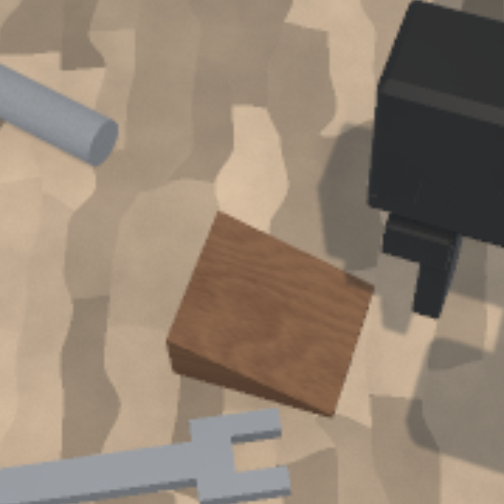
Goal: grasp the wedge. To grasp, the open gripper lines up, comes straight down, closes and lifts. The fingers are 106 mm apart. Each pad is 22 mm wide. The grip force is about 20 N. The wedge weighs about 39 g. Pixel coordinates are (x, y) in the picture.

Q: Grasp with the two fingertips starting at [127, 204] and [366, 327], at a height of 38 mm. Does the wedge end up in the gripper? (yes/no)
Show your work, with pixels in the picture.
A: Way in: clear.
Between the pads: nothing. They close 9 mm short of it.
Answer: no
